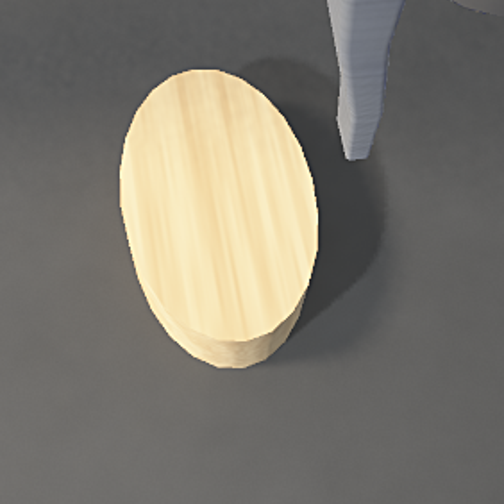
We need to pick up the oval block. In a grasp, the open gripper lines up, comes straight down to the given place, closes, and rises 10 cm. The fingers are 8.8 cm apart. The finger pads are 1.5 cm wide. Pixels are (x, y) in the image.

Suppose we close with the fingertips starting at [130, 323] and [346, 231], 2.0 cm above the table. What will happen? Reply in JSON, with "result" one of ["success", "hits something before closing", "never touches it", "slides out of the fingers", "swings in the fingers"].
{"result": "success"}
